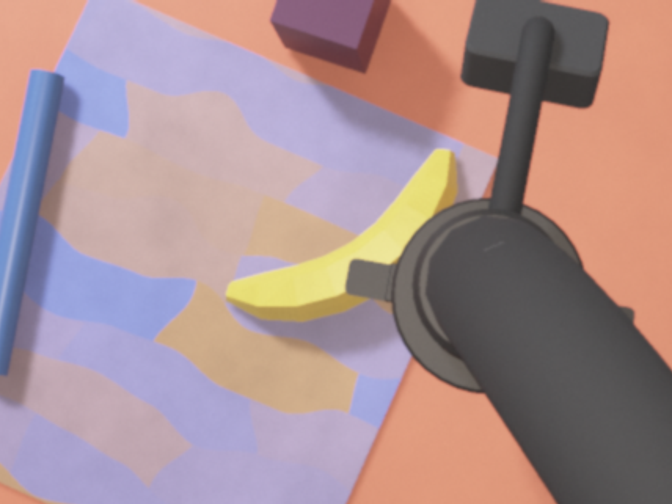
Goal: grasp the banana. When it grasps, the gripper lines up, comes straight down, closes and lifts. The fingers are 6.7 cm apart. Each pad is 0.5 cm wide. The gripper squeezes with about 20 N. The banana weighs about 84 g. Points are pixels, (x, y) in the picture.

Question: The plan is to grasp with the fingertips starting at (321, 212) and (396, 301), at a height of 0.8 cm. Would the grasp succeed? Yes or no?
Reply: Yes
